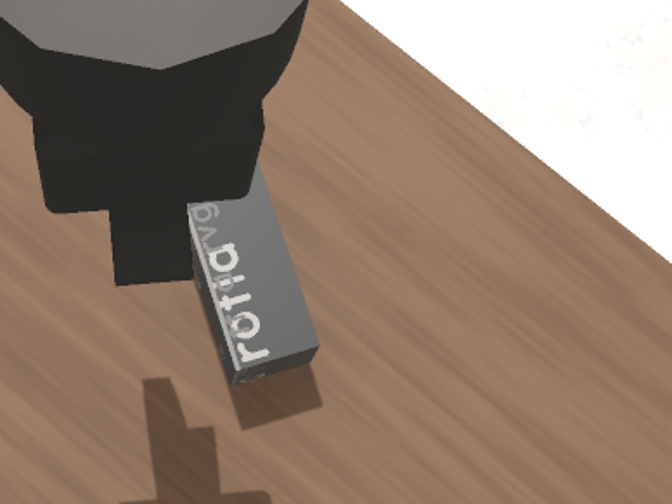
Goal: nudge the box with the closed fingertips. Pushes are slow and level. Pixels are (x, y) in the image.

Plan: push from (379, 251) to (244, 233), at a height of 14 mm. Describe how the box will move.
It slides, and turns counterclockwise by about 25° (seen from above).
